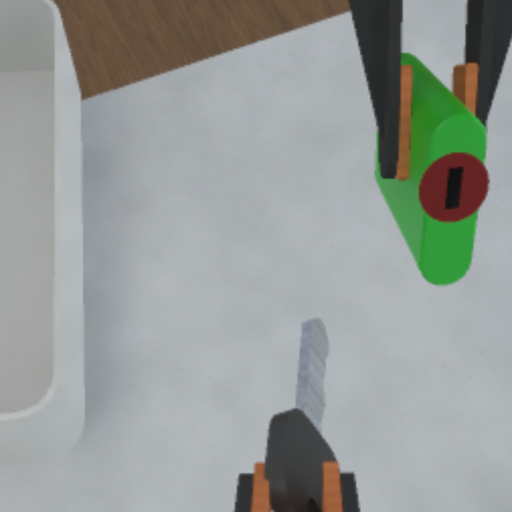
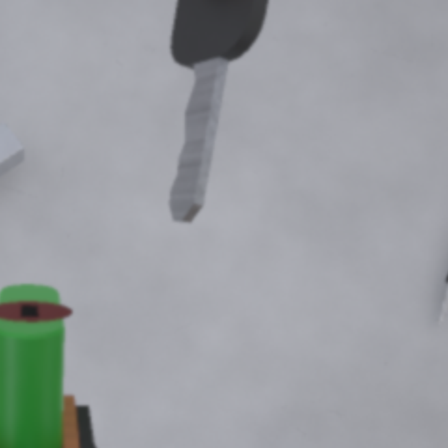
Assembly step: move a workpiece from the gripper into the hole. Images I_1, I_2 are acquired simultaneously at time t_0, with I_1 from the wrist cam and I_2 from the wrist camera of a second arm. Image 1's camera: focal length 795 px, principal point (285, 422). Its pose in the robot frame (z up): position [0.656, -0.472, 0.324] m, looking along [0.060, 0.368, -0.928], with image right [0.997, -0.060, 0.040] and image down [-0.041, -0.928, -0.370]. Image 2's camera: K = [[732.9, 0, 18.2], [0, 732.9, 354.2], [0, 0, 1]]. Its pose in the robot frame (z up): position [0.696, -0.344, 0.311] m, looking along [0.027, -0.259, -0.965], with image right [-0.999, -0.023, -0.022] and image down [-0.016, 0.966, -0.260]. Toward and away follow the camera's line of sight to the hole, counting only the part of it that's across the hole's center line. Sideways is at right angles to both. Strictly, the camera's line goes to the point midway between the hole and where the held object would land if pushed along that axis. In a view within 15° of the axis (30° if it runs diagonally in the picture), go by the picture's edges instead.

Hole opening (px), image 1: (453, 188)
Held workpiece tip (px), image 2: (181, 222)
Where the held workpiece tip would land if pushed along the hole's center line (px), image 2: (177, 283)
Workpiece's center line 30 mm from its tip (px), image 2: (212, 47)
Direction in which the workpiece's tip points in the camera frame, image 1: [0.07, -0.75, 0.66]
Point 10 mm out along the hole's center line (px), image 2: (30, 245)
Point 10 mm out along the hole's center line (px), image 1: (467, 207)

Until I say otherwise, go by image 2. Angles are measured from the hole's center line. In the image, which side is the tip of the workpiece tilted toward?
Left

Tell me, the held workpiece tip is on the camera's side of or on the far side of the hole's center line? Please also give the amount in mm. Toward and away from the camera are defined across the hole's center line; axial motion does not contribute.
Far side, 24 mm

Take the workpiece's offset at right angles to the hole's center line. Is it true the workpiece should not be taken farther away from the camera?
Yes
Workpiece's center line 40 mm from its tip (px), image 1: (305, 495)
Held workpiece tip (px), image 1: (317, 323)
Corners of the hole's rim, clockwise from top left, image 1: (448, 167), (463, 166), (458, 208), (444, 209)

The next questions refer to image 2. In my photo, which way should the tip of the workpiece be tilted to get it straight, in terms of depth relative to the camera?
Away from the camera

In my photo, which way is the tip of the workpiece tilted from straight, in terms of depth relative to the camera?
Toward the camera

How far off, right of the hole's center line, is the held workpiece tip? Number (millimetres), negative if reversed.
+24

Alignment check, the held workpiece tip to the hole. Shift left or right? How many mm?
Left, 24 mm
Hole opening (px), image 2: (29, 311)

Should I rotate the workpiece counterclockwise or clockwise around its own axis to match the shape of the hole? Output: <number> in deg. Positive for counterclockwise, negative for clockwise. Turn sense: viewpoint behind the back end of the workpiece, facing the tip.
-28.0
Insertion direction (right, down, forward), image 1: [-0.07, -0.58, 0.81]
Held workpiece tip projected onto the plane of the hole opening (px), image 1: (311, 296)
